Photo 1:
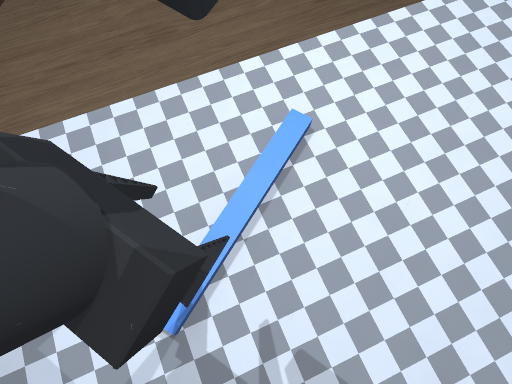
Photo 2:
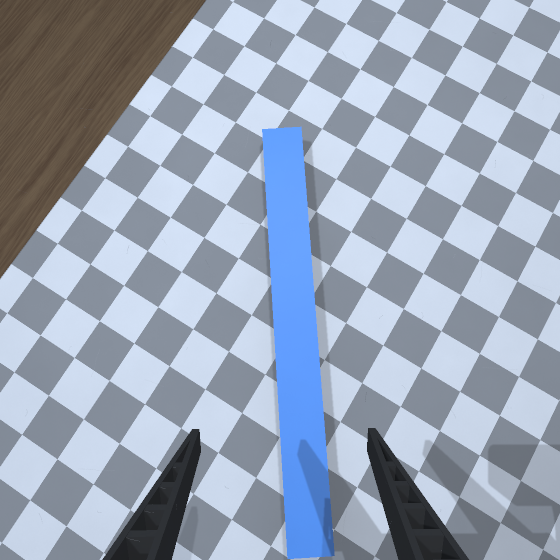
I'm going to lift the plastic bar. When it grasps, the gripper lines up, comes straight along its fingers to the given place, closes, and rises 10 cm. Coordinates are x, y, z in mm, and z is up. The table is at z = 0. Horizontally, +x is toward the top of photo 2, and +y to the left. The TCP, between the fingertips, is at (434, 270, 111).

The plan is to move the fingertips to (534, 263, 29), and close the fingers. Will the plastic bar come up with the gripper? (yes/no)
no

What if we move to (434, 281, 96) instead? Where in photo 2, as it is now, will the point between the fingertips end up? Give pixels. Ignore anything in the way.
(258, 431)

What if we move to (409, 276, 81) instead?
(269, 482)

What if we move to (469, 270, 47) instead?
(283, 347)

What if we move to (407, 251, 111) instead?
(333, 514)

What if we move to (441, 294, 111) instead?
(222, 420)

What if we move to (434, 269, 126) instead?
(285, 449)

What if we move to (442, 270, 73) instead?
(283, 403)

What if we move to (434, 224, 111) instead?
(402, 439)
